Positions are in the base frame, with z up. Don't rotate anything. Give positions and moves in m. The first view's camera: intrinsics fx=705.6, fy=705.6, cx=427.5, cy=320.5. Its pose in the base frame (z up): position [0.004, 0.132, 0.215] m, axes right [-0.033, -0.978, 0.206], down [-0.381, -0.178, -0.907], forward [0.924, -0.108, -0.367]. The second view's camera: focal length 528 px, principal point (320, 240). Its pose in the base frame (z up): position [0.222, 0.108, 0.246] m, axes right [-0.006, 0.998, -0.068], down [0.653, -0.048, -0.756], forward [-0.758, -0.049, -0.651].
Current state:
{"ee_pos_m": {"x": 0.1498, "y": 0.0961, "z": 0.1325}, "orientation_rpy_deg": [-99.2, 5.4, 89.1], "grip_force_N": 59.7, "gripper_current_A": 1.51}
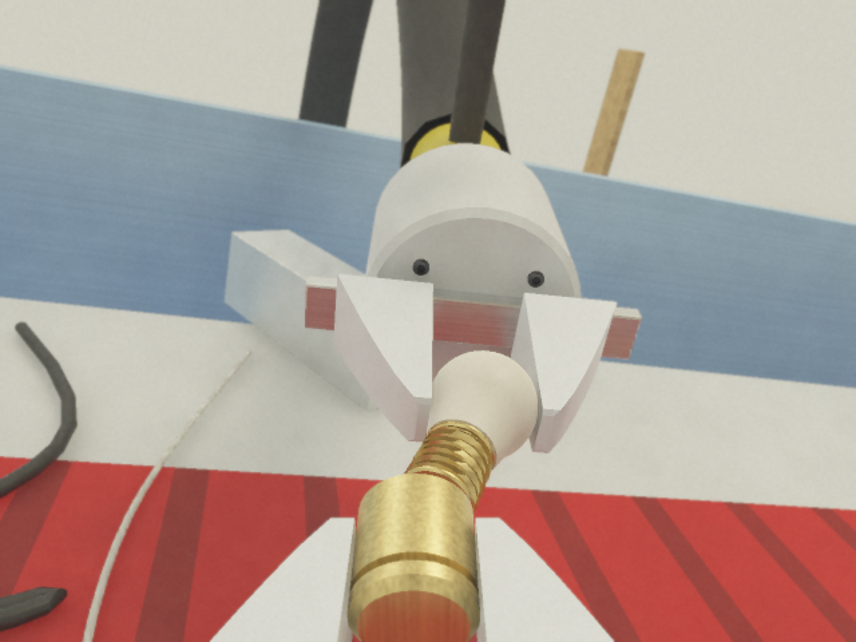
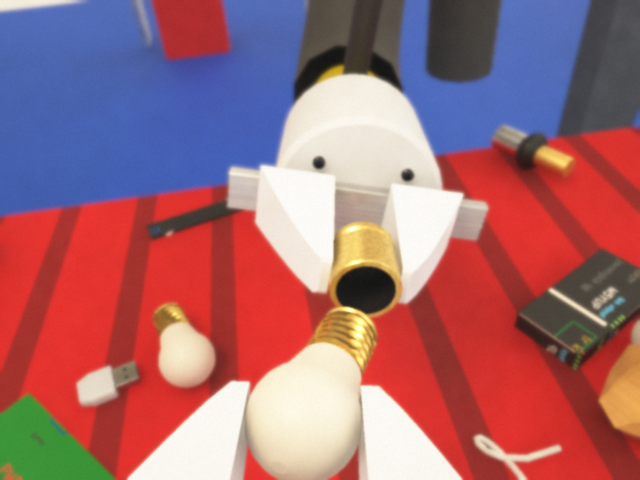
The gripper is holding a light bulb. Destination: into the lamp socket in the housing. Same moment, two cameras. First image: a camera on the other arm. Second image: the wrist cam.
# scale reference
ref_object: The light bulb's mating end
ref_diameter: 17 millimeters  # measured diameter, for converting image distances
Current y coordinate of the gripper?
0.0961
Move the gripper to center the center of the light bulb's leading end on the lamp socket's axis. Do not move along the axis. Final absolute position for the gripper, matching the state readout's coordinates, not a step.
{"x": 0.1489, "y": 0.1012, "z": 0.1383}
